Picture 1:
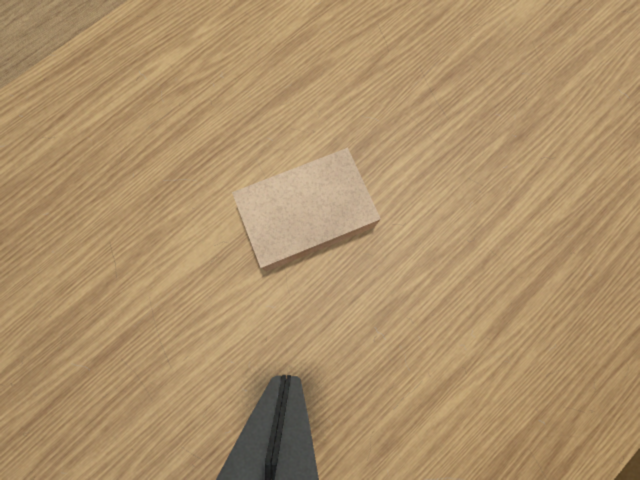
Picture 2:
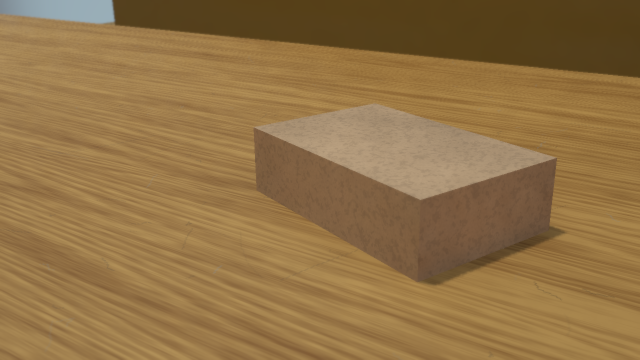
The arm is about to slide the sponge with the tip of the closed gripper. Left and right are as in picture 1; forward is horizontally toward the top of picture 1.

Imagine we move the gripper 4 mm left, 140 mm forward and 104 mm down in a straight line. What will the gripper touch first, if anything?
Nothing
